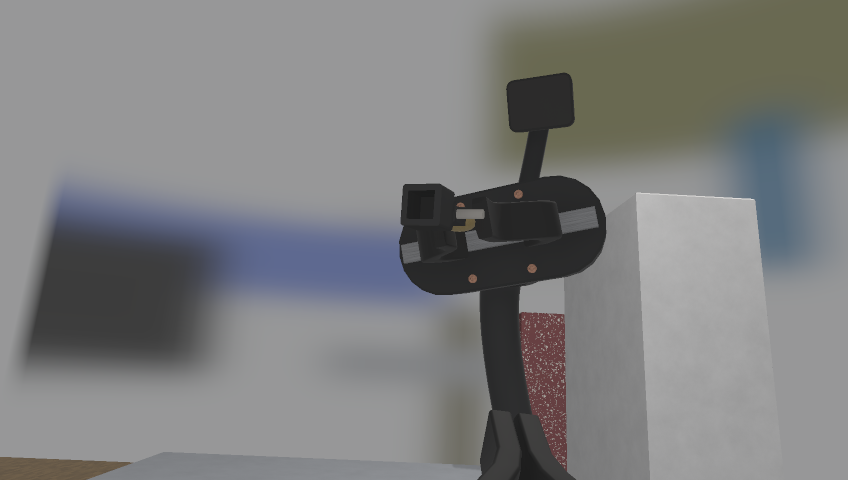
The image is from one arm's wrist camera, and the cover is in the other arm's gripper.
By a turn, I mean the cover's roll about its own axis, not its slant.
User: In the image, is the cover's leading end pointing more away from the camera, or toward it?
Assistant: Toward

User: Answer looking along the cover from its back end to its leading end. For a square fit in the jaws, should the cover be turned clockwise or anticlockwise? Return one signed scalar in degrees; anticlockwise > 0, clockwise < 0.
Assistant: -13

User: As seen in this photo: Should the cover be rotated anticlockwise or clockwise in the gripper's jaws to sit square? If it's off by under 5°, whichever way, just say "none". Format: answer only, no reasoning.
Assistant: Anticlockwise

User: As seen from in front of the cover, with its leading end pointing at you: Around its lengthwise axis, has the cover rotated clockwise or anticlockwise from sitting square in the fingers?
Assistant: Clockwise
